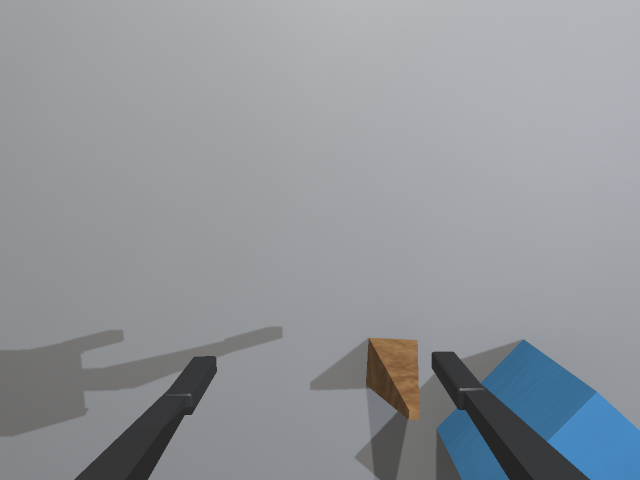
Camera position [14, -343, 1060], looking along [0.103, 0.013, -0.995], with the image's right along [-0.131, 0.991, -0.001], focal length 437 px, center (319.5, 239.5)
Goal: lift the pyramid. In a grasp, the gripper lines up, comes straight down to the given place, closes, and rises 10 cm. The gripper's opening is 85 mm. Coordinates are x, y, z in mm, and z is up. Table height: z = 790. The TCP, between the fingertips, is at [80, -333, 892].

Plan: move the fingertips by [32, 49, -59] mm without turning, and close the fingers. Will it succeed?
Yes.
